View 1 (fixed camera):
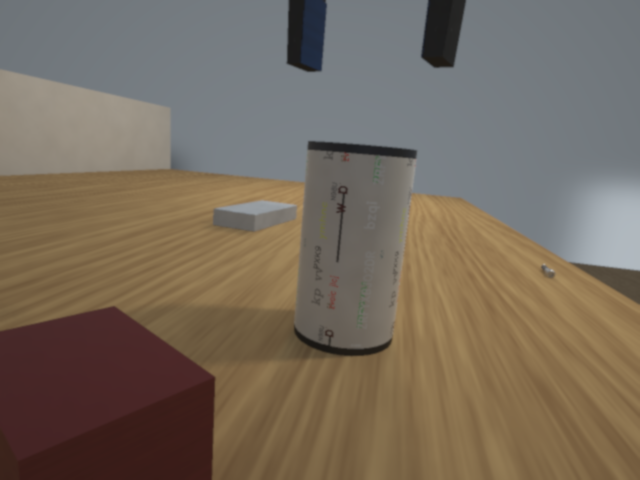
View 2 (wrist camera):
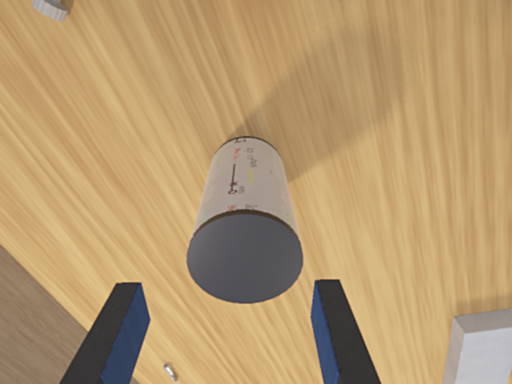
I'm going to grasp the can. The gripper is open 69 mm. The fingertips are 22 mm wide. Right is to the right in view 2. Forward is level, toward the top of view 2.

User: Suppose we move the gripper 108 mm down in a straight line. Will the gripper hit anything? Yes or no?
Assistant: Yes
